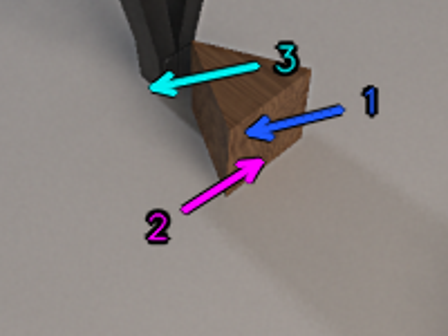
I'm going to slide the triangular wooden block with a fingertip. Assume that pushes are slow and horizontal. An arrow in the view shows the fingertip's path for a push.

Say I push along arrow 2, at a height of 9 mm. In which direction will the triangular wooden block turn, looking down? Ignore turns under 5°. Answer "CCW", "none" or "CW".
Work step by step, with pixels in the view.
The push goes from (185, 209) to (259, 162).
In the view, it goes mostly right.
The center of mass is at (241, 114). Projected to the push's height, it's at (240, 132).
The push's line passes below the center of mass.
Pushing right, below the center of mass, turns it counterclockwise.
Answer: CCW
